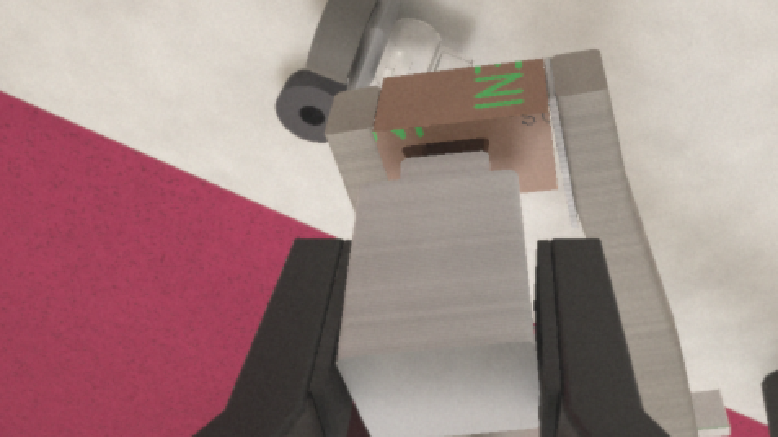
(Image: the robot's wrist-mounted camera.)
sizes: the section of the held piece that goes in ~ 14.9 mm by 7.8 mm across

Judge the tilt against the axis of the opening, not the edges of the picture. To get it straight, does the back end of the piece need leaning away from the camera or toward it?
Toward the camera
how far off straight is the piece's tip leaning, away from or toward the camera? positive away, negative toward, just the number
-3°
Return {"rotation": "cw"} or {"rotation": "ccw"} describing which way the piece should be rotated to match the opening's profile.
{"rotation": "ccw"}
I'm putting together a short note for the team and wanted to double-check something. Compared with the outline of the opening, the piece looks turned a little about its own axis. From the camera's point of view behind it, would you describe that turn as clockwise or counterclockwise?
Clockwise
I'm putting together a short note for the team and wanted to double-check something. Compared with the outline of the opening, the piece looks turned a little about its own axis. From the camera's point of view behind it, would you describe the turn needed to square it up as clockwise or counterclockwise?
Counterclockwise
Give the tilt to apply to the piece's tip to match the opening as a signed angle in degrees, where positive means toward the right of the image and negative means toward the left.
+3°
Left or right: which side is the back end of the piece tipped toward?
Right
